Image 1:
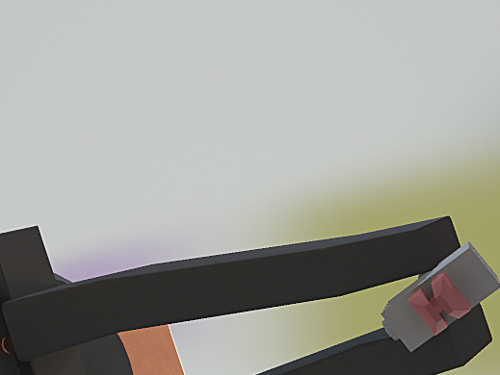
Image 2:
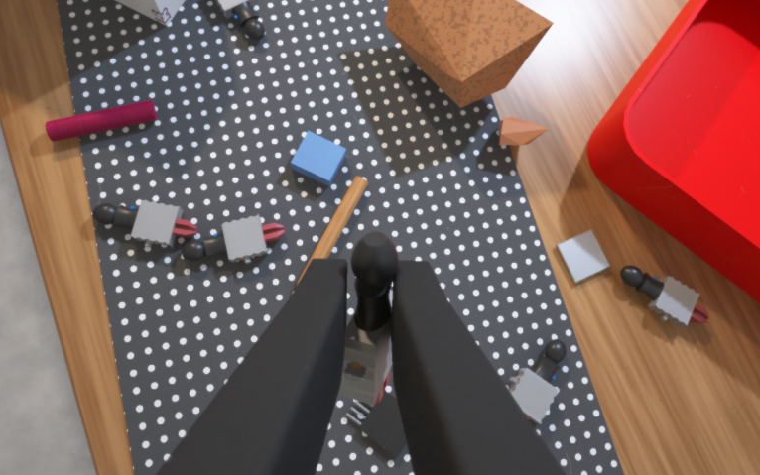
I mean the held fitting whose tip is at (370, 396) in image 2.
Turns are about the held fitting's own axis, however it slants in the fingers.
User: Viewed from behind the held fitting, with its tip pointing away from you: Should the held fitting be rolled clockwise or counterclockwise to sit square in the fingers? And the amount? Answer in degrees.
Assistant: Counterclockwise, 19°
